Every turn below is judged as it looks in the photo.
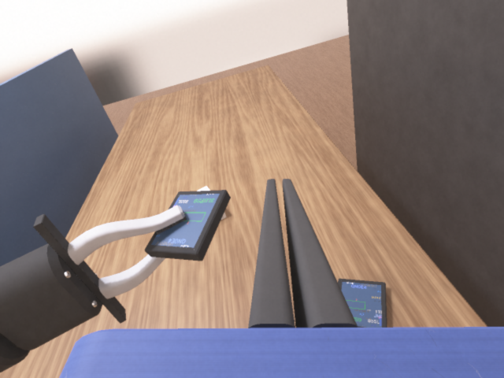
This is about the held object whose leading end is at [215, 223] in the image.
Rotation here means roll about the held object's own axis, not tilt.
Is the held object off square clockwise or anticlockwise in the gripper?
Anticlockwise
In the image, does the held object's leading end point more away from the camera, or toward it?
Toward
